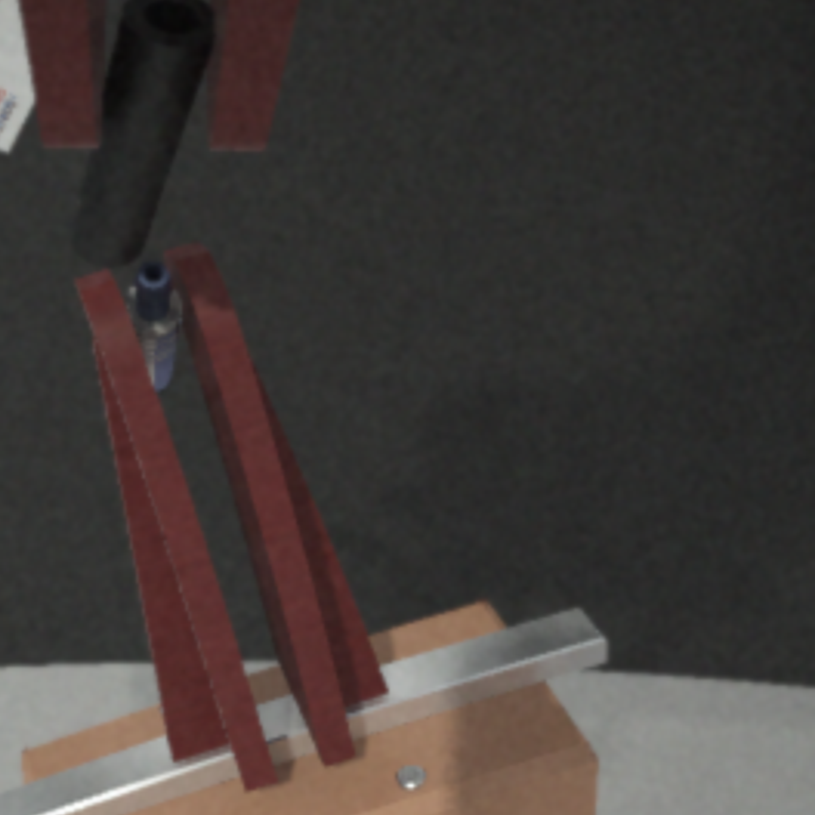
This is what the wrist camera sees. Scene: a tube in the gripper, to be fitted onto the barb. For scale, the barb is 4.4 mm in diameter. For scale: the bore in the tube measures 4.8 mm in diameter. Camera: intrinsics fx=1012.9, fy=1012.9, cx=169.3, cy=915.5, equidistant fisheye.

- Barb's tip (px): [153, 274]

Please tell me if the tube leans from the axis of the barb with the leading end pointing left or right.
Left
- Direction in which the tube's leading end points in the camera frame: [-0.20, -0.03, 0.98]
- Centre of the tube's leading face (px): [107, 240]
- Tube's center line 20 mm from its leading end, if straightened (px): [99, 186]

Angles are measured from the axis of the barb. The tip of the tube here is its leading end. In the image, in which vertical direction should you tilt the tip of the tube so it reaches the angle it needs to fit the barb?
Up

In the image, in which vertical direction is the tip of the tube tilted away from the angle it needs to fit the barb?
Down
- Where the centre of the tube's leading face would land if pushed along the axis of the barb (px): [107, 244]

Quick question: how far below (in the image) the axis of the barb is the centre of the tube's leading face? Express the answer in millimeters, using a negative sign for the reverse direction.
-4

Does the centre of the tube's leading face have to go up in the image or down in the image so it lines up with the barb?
Down
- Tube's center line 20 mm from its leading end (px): [139, 127]

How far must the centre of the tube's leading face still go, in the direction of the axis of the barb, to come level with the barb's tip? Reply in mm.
Unclear from nearly end-on: about 0 to 9 mm. A look from the side would settle it.
